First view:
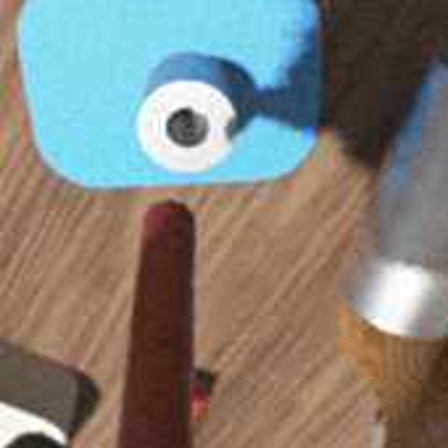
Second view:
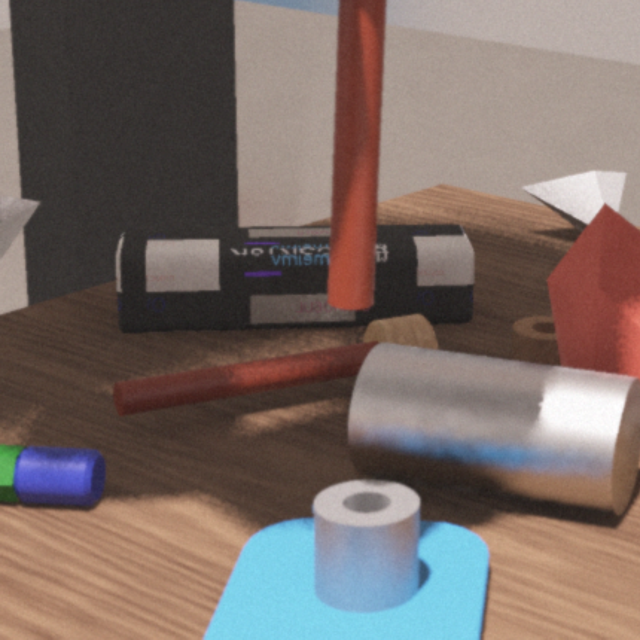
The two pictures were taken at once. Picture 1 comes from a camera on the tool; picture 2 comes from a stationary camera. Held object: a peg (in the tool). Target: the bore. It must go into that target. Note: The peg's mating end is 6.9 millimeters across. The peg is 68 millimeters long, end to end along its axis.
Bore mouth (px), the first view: [187, 127]
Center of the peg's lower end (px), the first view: [169, 222]
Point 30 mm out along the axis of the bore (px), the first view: [183, 220]
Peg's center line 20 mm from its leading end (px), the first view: [162, 328]
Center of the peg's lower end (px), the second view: [350, 302]
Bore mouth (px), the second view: [367, 502]
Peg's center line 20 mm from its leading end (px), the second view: [355, 175]
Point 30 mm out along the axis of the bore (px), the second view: [367, 326]
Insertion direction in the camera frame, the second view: [-0.05, 0.95, 0.30]
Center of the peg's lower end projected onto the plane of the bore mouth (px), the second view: [350, 506]
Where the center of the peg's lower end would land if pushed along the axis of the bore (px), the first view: [176, 115]
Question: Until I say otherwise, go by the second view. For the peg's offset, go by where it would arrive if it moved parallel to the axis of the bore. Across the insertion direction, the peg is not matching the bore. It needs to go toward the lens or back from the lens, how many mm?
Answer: Back from the lens, 1.3 mm.
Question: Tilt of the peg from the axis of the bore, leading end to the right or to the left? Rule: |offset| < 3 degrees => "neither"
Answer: neither
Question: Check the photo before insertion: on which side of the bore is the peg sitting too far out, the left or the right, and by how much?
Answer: The left, 2.6 mm
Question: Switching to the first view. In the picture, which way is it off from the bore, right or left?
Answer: left
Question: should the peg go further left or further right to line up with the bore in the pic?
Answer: further right
